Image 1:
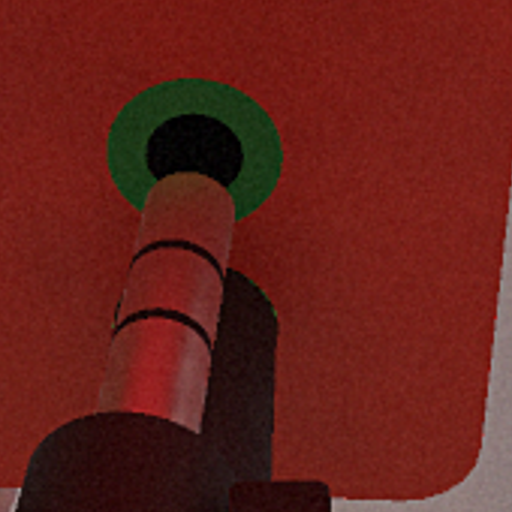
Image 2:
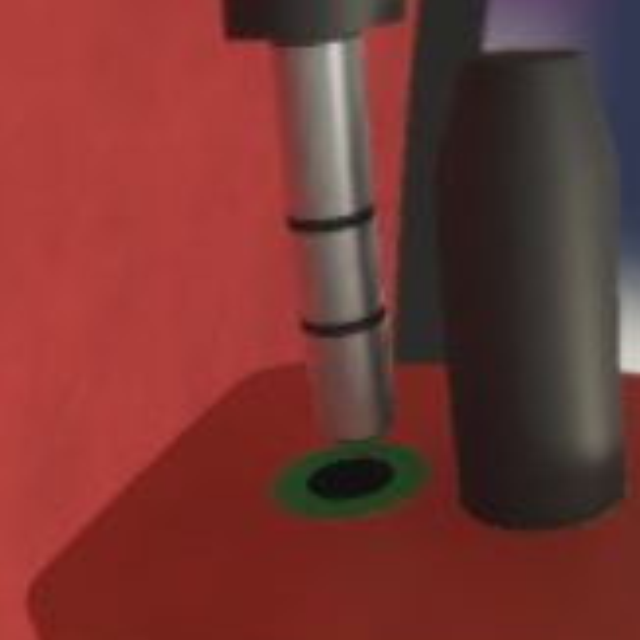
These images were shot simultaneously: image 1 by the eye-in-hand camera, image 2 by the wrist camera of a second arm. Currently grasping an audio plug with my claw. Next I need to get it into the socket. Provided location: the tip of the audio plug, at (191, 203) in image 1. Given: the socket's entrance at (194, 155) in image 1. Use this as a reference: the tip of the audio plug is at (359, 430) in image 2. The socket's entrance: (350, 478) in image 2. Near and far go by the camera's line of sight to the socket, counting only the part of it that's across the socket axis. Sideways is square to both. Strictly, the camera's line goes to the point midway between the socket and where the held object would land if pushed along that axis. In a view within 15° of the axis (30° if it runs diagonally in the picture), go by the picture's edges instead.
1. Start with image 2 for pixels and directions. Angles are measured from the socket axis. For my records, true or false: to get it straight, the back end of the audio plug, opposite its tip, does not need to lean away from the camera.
False
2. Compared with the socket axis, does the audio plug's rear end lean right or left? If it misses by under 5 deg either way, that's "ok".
ok
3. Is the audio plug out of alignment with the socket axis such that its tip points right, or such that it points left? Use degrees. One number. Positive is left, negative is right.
-1
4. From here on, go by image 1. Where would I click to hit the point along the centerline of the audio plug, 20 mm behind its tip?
(155, 383)
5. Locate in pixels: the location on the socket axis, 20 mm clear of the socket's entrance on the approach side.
(175, 324)
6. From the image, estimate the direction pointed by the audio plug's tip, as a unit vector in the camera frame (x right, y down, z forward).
[0.10, -0.59, 0.80]
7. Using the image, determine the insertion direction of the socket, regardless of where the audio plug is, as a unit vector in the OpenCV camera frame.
[0.05, -0.59, 0.80]
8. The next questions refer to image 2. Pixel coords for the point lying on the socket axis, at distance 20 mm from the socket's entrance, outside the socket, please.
(318, 223)
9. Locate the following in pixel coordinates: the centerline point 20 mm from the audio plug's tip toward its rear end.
(326, 170)
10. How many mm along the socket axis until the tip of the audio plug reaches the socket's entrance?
4.1 mm
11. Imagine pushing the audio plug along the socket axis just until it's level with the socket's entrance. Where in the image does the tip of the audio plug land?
(366, 479)
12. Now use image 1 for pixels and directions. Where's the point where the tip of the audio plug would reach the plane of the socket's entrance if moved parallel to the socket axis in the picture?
(194, 172)
